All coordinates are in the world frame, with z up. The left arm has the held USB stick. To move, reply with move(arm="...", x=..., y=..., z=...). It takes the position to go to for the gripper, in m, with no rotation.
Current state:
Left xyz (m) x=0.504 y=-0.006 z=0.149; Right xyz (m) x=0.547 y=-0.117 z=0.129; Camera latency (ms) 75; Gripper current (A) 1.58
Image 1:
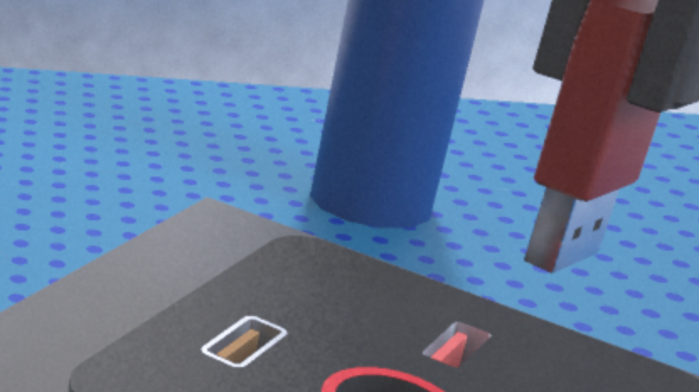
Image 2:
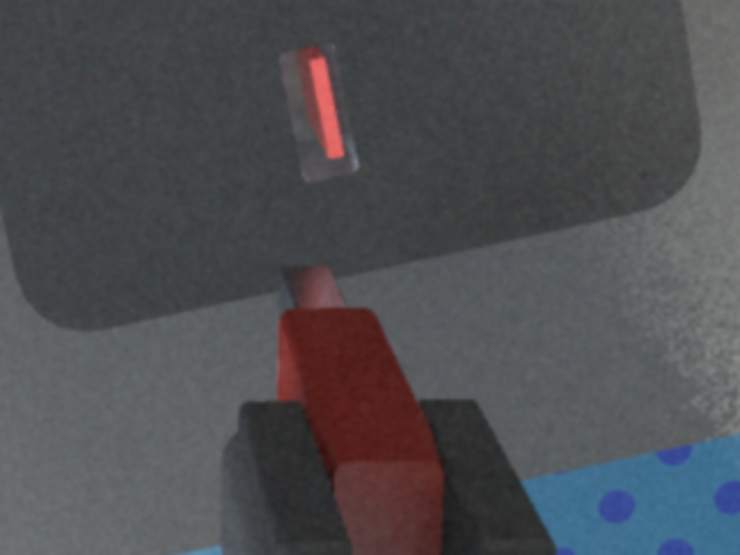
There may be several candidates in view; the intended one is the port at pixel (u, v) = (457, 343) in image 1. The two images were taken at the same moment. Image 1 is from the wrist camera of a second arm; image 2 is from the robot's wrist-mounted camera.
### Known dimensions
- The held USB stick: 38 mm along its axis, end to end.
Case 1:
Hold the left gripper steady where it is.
move(arm="left", x=0.504, y=-0.006, z=0.149)

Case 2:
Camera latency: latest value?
75 ms
